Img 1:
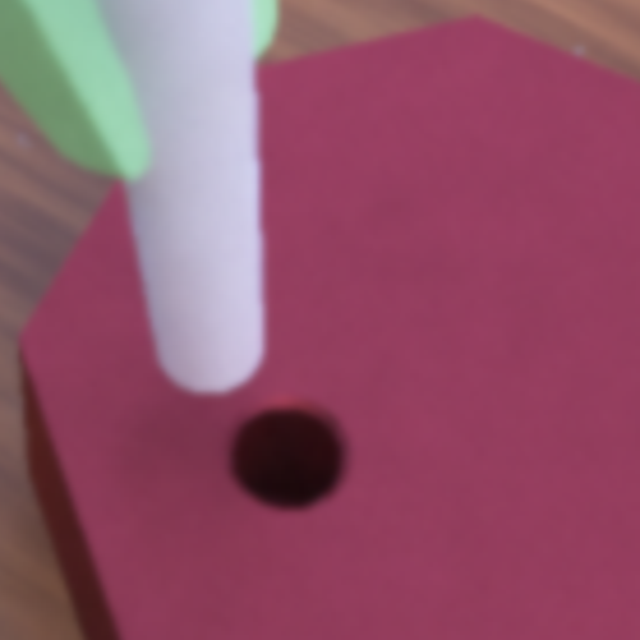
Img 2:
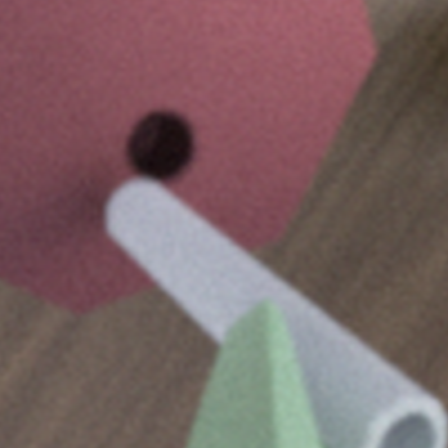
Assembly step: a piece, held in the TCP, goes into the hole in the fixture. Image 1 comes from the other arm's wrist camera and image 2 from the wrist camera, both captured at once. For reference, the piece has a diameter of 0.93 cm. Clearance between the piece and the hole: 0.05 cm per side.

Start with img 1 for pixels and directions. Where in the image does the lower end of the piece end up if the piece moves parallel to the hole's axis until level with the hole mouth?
(202, 393)
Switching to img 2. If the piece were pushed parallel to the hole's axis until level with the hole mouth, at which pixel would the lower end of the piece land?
(121, 198)
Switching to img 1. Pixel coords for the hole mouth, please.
(288, 452)
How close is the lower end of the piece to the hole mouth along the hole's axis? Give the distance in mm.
9.3 mm
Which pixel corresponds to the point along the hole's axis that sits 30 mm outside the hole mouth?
(332, 274)
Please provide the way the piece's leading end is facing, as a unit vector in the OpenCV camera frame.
[0.06, 0.29, 0.96]
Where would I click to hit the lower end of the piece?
(209, 342)
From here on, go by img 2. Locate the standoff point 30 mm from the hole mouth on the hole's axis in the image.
(231, 187)
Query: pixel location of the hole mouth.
(163, 147)
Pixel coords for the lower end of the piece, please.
(137, 212)
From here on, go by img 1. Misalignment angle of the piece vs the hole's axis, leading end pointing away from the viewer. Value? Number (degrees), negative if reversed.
9
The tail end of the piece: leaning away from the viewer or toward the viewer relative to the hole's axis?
Toward
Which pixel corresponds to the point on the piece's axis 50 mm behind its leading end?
(173, 21)
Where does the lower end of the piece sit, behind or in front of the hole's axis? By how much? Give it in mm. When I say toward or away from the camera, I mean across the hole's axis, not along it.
Behind, 4.4 mm
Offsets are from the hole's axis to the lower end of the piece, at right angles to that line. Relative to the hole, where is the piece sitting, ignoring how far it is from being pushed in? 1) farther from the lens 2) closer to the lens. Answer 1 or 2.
1
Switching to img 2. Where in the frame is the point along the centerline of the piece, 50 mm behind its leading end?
(335, 386)
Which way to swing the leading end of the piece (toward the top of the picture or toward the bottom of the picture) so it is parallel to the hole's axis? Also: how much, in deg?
Down, 7°
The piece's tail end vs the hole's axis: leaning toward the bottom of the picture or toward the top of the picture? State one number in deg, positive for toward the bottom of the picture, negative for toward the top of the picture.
7
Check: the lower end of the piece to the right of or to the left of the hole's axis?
Left
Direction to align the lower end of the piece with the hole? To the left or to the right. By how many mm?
Right, 6.5 mm
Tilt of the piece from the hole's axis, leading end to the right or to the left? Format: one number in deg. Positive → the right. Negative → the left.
-8
